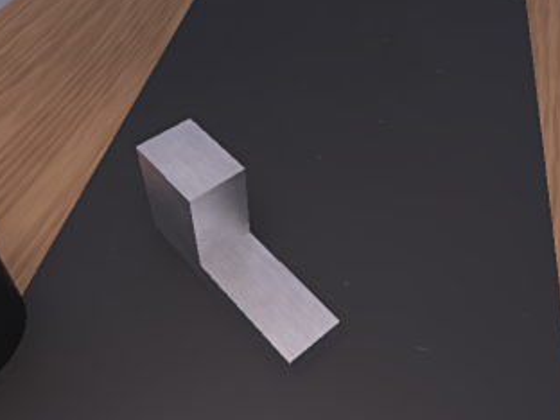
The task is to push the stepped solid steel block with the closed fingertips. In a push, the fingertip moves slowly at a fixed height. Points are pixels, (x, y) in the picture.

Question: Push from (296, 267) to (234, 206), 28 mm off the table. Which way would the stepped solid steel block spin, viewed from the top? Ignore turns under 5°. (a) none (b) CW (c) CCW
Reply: c
